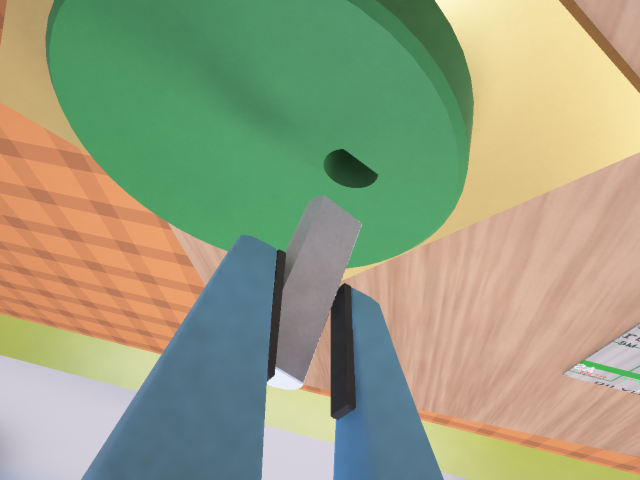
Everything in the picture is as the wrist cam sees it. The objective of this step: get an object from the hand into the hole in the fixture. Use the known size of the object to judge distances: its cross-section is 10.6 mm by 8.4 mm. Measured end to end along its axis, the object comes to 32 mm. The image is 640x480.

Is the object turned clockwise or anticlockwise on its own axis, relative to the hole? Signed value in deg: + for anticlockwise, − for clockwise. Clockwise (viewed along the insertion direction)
2.1

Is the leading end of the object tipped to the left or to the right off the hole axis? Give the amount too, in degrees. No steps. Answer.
right, 5.0°

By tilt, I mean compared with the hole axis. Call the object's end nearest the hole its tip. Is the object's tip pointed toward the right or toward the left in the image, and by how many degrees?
Toward the right, 5.0°

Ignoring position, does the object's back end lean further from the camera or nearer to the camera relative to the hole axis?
nearer

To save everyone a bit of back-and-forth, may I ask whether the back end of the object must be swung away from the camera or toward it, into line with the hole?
Away
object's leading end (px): [334, 215]
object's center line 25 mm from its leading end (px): [285, 332]
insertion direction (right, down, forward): [0.24, -0.81, 0.54]
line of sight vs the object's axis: 51.6°

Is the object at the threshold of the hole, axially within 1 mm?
no
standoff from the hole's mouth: 12.2 mm
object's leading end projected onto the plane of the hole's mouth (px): [348, 167]
